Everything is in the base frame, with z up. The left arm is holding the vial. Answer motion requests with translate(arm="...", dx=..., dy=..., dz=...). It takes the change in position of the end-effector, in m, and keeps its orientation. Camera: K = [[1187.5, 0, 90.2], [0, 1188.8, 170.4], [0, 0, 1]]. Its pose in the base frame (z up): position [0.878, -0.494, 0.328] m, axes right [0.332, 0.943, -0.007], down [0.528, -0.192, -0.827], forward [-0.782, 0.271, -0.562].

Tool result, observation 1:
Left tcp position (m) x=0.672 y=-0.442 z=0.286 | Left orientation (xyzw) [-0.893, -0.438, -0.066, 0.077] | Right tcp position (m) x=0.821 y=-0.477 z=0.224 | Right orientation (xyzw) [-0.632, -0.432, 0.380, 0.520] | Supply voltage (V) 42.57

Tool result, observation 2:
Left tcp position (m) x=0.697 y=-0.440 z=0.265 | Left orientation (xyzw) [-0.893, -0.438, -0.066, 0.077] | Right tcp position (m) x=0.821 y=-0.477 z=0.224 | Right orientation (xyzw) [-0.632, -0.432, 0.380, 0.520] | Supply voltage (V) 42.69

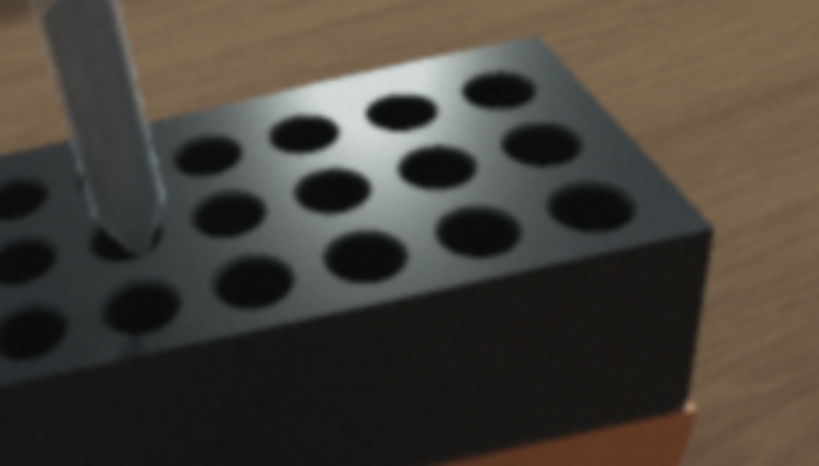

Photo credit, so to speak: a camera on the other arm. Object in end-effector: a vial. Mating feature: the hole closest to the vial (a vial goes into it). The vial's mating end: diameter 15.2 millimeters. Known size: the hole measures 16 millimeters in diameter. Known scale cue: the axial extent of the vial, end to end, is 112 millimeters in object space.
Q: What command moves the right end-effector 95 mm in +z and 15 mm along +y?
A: translate(arm="right", dx=0.000, dy=0.015, dz=0.095)
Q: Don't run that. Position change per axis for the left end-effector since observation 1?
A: x=0.025 y=0.002 z=-0.021
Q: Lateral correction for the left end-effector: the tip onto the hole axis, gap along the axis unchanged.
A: translate(arm="left", dx=0.007, dy=-0.004, dz=0.000)
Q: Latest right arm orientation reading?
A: [-0.632, -0.432, 0.380, 0.520]
